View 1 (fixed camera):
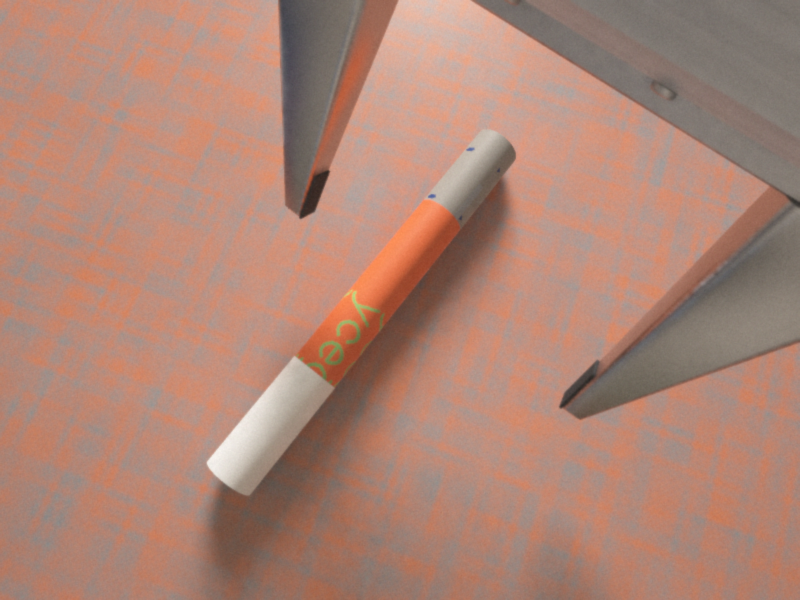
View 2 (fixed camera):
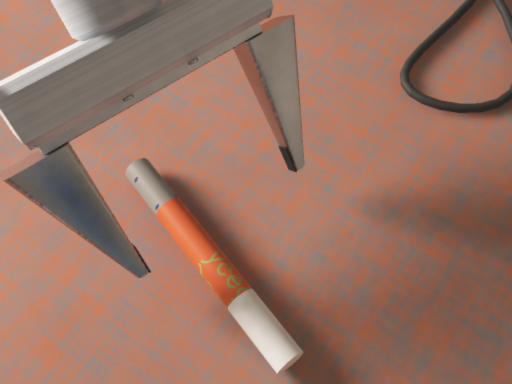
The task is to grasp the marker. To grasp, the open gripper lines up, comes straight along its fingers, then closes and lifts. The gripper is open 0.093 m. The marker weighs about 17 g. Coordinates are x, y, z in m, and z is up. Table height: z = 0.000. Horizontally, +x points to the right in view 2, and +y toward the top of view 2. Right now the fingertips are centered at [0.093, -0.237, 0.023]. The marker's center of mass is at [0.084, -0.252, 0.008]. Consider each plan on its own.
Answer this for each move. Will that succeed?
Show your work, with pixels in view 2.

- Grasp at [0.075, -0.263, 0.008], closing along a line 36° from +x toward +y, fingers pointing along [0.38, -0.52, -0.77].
Open fingertips: [110, 327] and [260, 229]
Their height above the table: 0.008 m
Way in: clear.
The fingers overlap it by 0.013 m from their tips.
Width at the pads: 0.015 m
Once gripped, the pads press on it head-on.
Weight: about 17 g
Center of mass: [207, 257]
The pads can hold that.
Answer: Yes.

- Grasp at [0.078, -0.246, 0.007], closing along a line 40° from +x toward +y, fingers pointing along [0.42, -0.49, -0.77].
Open fingertips: [126, 300] and [263, 198]
Their height above the table: 0.007 m
Way in: clear.
The fingers overlap it by 0.016 m from their tips.
Width at the pads: 0.015 m
Once gripped, the pads press on it head-on.
Weight: about 17 g
Center of mass: [207, 257]
The pads can hold that.
Answer: Yes.

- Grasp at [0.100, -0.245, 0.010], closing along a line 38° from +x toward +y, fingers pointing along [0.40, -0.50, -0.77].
Open fingertips: [164, 295] and [303, 196]
Their height above the table: 0.010 m
Way in: clear.
The fingers overlap it by 0.011 m from their tips.
Width at the pads: 0.015 m
Once gripped, the pads press on it head-on.
Weight: about 17 g
Center of mass: [207, 257]
The pads can hold that.
Answer: Yes.
